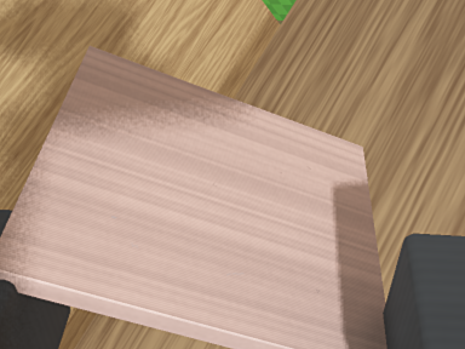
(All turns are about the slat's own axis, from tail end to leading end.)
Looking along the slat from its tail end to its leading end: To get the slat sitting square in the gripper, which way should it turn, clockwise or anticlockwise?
Anticlockwise
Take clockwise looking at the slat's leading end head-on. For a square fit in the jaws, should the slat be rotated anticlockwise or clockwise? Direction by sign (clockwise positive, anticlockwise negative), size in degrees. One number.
22
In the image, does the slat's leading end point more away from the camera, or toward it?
Away
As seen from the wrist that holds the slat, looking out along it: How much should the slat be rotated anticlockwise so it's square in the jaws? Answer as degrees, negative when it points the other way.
22
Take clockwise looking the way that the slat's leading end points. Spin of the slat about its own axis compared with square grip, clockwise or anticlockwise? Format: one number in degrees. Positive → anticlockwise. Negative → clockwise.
-22
